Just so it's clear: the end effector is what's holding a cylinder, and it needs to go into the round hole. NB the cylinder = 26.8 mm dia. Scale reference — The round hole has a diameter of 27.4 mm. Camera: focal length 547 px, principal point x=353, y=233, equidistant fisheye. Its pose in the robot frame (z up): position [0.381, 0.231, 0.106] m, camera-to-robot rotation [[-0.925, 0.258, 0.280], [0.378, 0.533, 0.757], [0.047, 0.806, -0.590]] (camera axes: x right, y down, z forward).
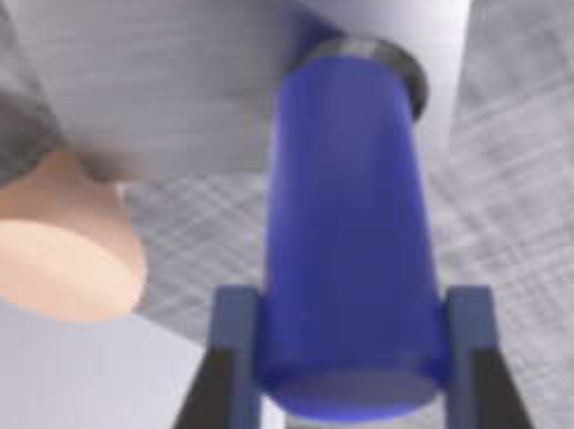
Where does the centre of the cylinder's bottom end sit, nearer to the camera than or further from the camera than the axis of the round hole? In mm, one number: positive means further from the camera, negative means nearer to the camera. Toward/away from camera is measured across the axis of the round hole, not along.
0

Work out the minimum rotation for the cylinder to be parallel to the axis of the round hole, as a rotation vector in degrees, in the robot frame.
[0, 0, 0]

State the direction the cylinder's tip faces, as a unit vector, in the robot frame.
[0.00, 0.00, -1.00]

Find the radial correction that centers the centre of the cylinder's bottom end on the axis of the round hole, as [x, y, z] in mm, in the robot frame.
[-3.0, 1.0, 0.0]

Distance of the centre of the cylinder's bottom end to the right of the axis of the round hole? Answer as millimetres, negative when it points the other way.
-3

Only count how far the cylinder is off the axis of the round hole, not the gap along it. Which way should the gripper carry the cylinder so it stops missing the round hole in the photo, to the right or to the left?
It should carry it to the right.

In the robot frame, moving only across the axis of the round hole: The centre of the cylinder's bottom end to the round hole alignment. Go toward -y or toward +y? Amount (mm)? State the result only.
1 mm +y

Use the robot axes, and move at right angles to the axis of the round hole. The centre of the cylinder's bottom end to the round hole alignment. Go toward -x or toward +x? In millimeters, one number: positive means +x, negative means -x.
-3

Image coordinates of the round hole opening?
x=356, y=97

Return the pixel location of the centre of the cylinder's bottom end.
x=341, y=102

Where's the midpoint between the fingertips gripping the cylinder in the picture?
x=353, y=305

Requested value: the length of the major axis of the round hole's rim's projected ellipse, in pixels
133

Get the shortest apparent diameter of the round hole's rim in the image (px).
102

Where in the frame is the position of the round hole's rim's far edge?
x=358, y=144

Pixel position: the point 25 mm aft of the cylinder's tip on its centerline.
x=345, y=196

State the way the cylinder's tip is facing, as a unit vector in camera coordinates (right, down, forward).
[-0.05, -0.81, 0.59]

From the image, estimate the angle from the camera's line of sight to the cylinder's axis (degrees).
40.1

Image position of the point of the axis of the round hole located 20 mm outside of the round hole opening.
x=362, y=168

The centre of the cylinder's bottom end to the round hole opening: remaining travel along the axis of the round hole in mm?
1 mm

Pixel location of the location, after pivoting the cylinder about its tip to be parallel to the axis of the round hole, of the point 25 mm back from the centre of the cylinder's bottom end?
x=345, y=196

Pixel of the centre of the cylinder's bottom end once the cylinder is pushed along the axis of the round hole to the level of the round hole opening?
x=341, y=98

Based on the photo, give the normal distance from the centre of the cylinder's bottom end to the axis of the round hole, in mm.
3
